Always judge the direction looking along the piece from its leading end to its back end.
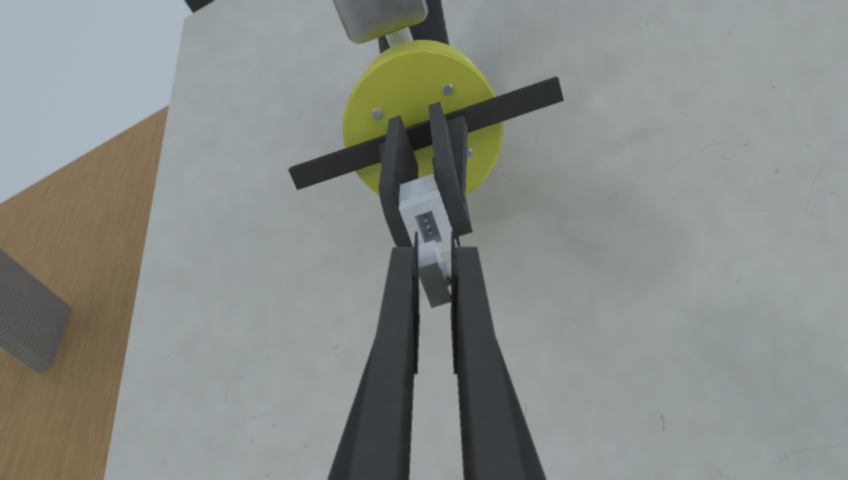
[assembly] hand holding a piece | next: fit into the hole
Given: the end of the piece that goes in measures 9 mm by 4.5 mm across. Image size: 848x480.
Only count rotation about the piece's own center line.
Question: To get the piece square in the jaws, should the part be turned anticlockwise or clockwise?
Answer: Anticlockwise

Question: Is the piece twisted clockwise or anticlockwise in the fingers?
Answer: Clockwise
